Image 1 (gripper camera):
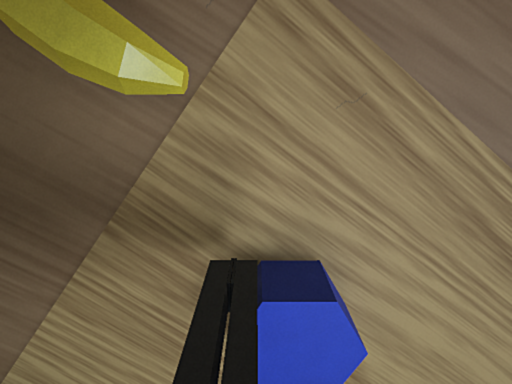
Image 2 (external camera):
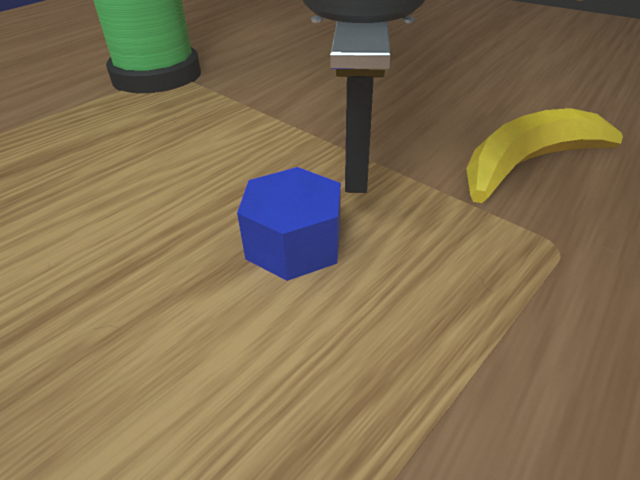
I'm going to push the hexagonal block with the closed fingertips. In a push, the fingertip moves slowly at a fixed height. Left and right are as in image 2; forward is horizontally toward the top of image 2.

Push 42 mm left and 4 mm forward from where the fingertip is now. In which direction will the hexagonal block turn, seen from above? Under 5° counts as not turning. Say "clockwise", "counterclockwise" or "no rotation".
counterclockwise
